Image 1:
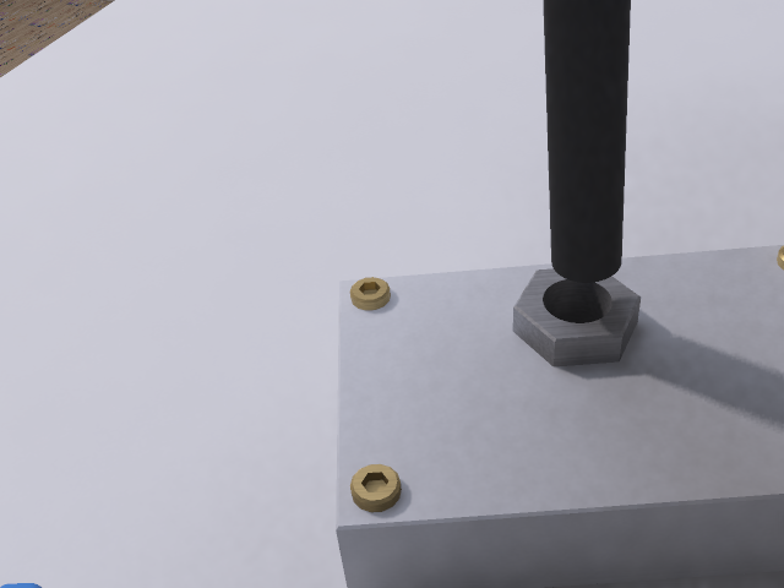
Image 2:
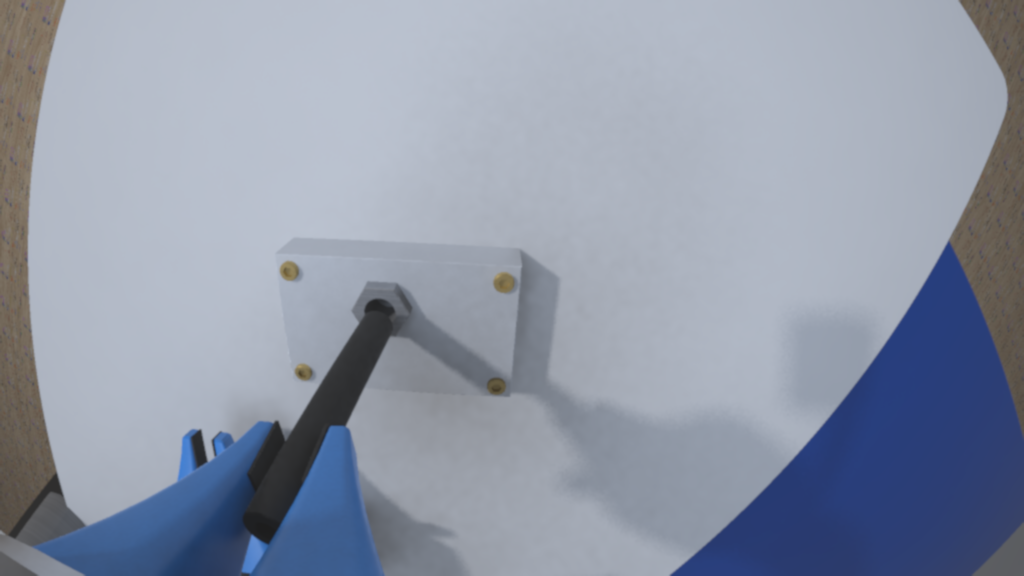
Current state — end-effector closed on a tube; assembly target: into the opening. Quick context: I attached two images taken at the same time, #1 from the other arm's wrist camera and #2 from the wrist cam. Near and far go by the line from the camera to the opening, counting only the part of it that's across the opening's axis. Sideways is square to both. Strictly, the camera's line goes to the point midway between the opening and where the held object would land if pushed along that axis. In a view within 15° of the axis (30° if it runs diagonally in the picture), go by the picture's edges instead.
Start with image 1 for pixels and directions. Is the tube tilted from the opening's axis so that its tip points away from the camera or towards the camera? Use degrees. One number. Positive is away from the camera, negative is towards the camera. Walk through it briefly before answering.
If it were straight, the tube would be seen about 52° from end-on
It's seen about 51° from end-on
Its back end leans 52 - 51 = 1° towards the camera, so its tip points away from the camera
Answer: 1
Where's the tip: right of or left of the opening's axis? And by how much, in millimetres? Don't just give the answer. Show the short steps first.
Tip at (586, 260), opening at (577, 300)
Gap along the axis ≈ 8.0 mm
Pushed straight in, it lands at (582, 300)
Its miss has a component of 5.6 px right
Scale that way ≈ 6.57 px/mm
Offset = 5.6 / 6.57 = 0.9 mm
Answer: right, 0.9 mm
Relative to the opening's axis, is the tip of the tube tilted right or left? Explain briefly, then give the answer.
Tip at (586, 260)
30 mm back along its center line: (586, 78)
If it were straight, that would be at (602, 76)
The difference has a component of 15.4 px left
At about 8.01 px/mm, that's 15.4 / 8.01 = 1.9 mm
Its back end leans asin(1.9 / 30) = 4° that way, so its tip points right
Answer: right
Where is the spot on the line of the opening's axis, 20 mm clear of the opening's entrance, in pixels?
(585, 193)
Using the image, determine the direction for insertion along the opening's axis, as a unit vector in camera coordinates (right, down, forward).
[0.08, 0.76, 0.64]
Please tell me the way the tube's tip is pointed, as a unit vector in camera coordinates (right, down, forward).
[0.15, 0.75, 0.64]
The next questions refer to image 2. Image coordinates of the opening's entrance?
(379, 313)
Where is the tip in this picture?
(377, 325)
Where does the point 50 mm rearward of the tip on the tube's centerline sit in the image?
(318, 431)
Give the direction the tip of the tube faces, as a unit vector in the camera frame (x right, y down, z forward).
[0.02, -0.39, 0.92]
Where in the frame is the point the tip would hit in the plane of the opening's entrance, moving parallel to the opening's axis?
(382, 314)
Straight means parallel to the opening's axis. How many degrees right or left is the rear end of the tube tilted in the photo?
3° left.
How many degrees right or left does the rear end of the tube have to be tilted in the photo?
3° right.
